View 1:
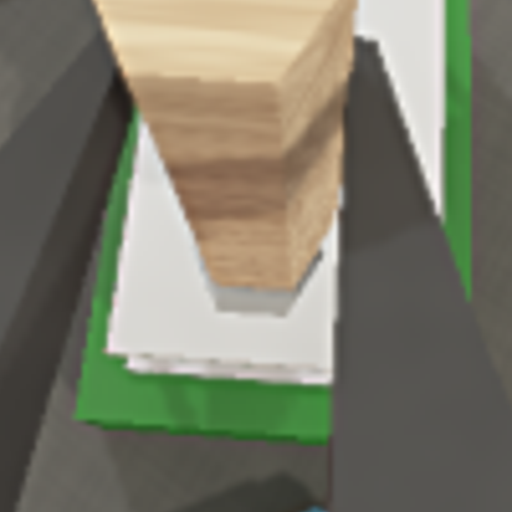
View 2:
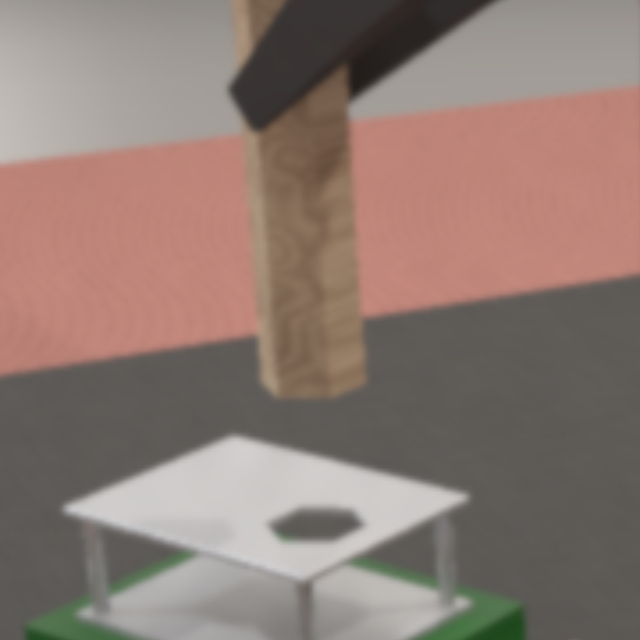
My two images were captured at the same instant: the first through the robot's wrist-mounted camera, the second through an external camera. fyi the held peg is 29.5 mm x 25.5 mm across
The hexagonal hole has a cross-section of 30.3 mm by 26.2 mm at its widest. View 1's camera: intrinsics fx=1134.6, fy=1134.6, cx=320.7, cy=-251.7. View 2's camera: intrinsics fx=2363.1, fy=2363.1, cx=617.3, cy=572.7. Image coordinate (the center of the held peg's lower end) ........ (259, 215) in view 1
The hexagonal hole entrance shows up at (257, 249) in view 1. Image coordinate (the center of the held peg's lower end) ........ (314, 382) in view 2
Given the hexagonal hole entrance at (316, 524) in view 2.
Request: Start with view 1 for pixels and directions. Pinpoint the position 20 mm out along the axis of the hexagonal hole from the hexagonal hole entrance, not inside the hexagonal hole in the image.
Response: (254, 232)
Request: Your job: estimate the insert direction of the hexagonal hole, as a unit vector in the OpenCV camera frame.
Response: [-0.01, 0.55, 0.83]
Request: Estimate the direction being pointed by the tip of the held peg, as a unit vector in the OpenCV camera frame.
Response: [-0.01, 0.55, 0.83]
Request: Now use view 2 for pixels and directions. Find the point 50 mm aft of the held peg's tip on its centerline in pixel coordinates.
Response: (301, 207)
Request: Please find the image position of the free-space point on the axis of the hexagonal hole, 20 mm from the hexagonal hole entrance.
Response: (311, 459)
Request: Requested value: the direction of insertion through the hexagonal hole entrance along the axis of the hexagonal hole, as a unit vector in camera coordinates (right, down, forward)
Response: [0.02, 0.92, 0.40]
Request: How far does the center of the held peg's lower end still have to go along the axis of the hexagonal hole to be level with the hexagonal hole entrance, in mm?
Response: 42 mm
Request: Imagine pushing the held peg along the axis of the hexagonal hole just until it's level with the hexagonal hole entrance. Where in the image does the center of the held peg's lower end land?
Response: (324, 522)
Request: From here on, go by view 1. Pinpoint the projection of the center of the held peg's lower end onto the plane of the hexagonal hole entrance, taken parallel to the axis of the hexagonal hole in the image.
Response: (265, 255)
